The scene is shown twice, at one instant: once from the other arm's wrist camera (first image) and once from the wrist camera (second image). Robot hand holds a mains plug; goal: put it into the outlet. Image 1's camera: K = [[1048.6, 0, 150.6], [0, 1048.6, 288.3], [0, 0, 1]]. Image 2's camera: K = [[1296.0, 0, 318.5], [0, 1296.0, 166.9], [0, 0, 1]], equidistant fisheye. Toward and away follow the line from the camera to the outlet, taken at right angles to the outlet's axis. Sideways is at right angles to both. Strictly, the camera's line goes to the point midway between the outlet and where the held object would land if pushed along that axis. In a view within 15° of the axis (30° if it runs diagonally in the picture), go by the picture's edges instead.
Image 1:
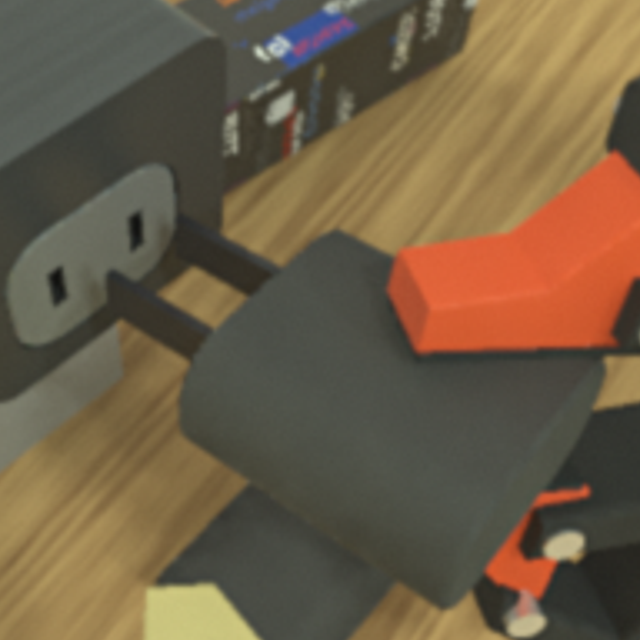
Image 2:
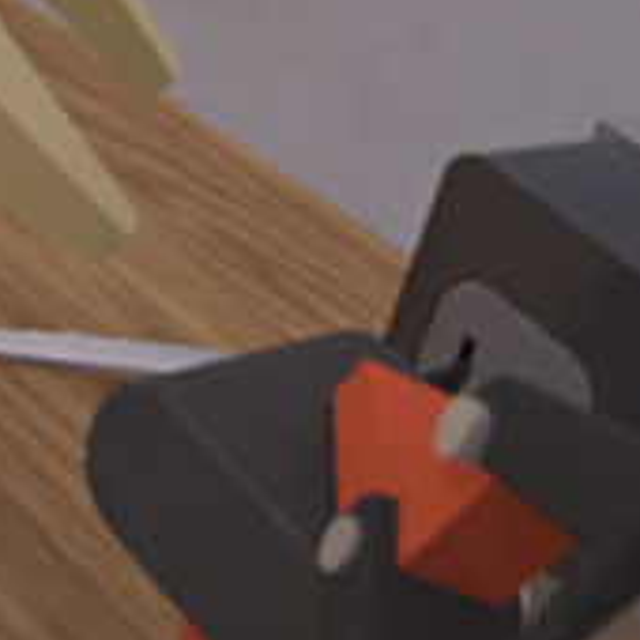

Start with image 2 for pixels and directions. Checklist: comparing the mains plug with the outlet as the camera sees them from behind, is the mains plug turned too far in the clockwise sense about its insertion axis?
Yes
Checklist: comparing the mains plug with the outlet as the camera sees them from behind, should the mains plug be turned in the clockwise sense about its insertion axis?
No
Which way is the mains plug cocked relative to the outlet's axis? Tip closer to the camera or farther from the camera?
Farther
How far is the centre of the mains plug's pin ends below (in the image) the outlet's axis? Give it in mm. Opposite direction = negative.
3.0
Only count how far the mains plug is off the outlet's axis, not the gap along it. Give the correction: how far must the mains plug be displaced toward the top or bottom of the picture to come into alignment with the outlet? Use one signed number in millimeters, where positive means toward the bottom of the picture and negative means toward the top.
-3.0 mm
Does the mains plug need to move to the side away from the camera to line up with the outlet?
Yes
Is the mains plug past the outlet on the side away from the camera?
No
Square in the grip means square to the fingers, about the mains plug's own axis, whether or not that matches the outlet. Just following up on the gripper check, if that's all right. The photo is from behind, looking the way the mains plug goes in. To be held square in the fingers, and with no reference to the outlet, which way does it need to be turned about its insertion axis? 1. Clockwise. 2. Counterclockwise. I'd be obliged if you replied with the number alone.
1
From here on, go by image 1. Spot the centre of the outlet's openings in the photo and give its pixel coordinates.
(97, 258)
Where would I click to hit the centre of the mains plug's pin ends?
(143, 260)
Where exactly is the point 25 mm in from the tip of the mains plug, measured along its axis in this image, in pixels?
(308, 356)
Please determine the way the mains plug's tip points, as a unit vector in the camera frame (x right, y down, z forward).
[-0.75, -0.44, 0.50]
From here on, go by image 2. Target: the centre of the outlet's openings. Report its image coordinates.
(496, 390)
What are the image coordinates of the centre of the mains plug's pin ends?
(496, 416)
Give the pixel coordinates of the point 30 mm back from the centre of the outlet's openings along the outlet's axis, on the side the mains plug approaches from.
(314, 447)
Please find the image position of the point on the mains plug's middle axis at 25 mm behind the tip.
(374, 466)
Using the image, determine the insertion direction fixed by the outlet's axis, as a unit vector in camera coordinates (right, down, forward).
[0.74, -0.09, 0.66]
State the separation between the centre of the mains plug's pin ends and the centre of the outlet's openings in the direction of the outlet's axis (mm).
4.2
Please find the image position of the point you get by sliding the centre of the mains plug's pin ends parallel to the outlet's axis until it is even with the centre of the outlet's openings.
(519, 408)
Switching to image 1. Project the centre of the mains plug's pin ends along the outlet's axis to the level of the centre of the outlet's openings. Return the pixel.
(121, 241)
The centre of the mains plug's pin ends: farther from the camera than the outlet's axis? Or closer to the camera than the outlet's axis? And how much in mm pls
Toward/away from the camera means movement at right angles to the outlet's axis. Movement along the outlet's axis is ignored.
1.5 mm farther
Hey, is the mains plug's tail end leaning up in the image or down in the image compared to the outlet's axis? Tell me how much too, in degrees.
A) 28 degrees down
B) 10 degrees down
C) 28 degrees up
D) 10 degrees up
D
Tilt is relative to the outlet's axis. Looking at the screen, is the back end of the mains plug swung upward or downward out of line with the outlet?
upward
